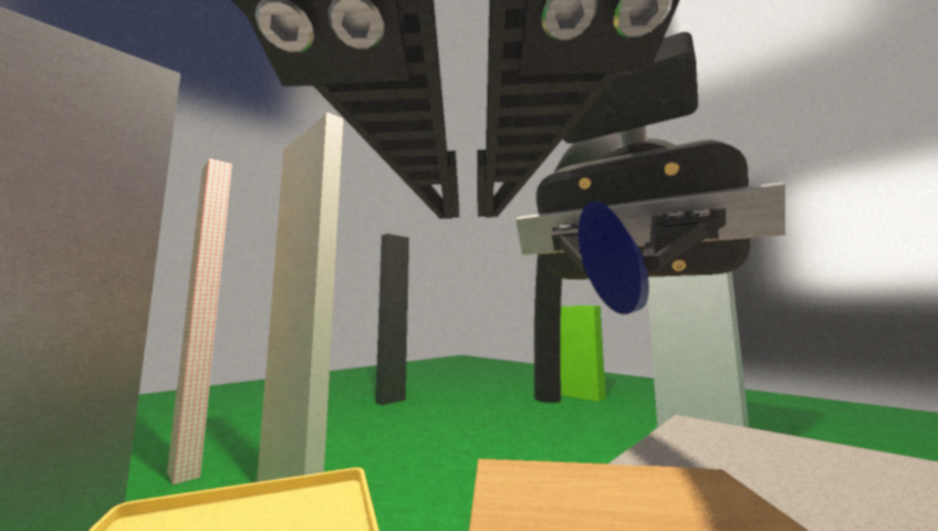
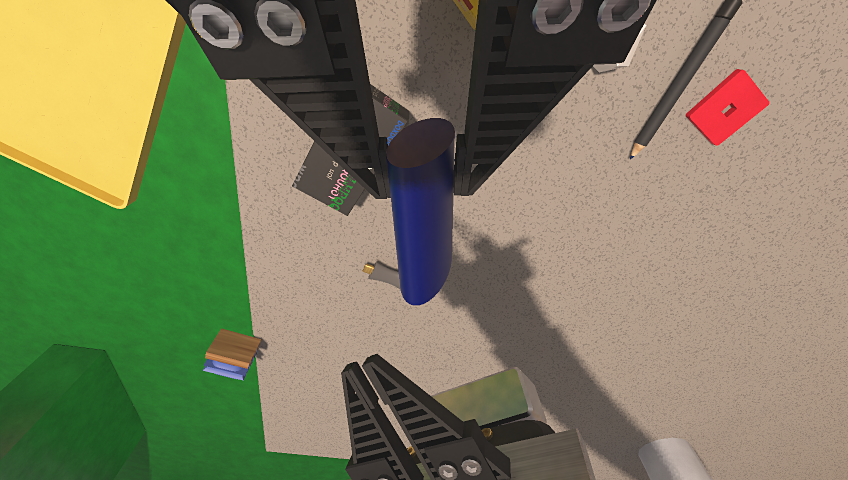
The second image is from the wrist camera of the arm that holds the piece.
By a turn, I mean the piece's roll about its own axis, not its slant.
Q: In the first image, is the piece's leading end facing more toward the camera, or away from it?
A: toward
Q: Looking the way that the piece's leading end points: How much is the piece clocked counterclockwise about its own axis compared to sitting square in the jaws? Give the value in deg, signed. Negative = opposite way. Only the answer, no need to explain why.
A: -14
